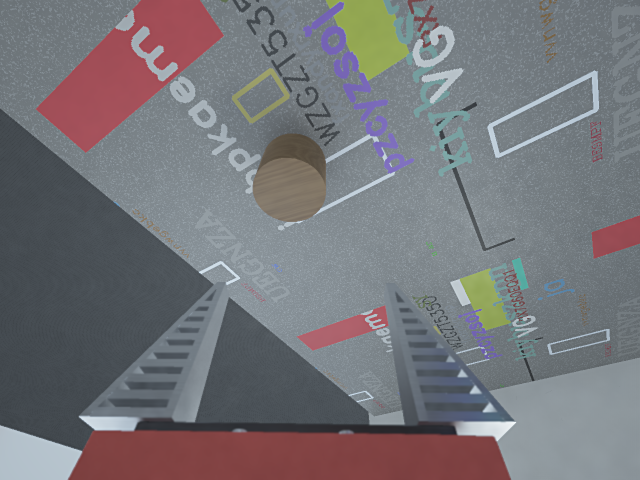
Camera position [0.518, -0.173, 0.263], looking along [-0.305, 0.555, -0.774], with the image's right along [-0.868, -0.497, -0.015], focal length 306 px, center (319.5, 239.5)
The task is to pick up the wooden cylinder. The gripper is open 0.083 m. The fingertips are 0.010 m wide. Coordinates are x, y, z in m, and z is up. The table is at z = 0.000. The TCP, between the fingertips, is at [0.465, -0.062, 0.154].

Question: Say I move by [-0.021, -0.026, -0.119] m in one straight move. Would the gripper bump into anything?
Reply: Yes

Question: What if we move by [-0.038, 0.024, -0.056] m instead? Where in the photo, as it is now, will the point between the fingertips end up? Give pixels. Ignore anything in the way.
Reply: [339, 268]

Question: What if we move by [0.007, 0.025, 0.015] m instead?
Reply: [270, 332]

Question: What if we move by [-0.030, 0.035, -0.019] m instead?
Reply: [322, 313]

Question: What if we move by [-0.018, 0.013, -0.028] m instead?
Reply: [323, 276]
